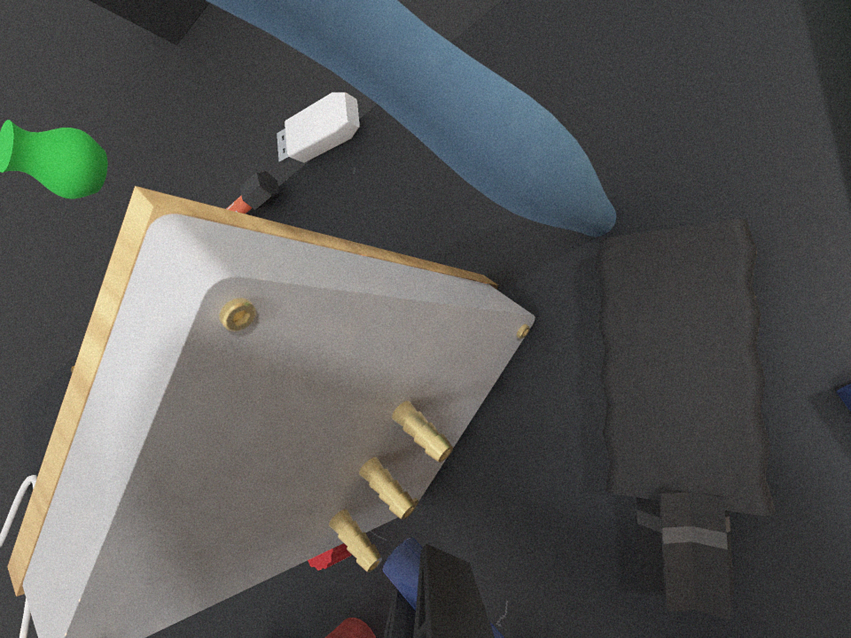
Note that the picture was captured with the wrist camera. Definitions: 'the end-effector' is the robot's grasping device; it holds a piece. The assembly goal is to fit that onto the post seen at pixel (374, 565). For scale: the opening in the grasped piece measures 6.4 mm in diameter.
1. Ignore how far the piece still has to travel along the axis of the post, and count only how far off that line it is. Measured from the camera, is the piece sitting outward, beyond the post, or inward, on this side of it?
Outward

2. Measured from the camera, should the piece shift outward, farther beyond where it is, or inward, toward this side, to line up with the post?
Inward

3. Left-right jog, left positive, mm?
6.1 mm
